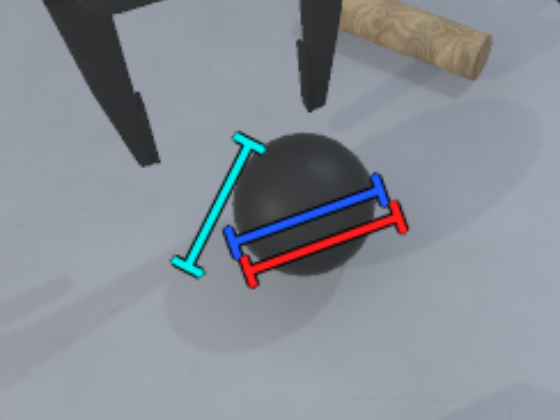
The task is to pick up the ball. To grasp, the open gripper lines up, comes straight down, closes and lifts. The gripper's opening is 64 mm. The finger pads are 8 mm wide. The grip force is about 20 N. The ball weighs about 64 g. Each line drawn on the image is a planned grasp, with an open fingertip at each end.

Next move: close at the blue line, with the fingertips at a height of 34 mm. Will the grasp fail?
No
